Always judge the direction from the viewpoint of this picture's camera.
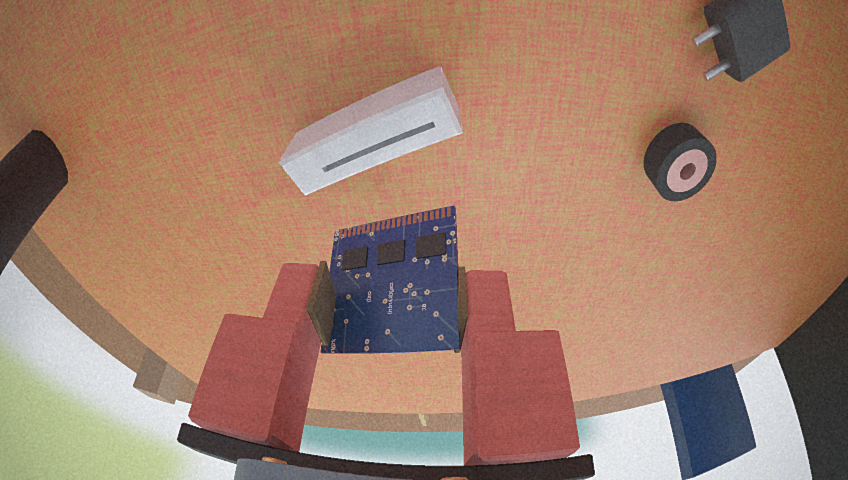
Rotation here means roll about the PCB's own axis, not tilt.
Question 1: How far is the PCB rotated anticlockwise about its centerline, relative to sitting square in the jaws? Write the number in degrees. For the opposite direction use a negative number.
22
